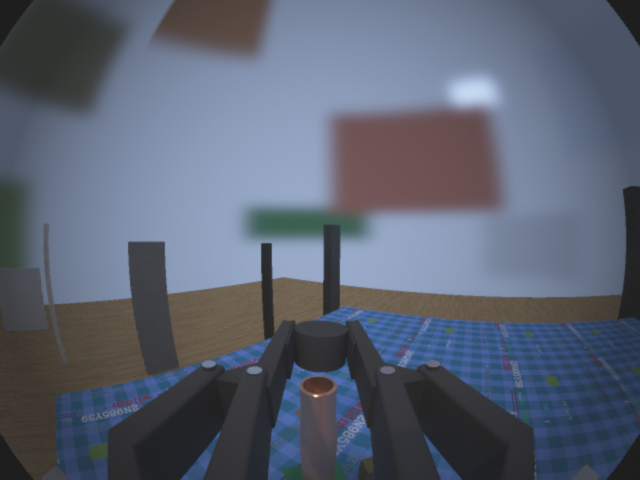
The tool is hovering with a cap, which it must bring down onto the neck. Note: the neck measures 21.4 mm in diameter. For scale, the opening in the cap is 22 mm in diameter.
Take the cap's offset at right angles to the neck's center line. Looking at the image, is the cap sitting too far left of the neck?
No
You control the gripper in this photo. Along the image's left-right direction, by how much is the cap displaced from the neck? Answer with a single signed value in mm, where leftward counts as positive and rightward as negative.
-1.0 mm
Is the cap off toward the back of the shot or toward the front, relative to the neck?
Toward the front
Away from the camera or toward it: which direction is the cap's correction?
Away from the camera.
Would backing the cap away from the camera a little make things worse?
No
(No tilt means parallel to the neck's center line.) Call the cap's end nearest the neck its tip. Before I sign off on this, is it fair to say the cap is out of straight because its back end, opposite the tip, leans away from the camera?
Yes
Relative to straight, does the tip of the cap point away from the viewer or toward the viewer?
toward
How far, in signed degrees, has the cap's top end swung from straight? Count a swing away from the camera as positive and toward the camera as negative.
+3°
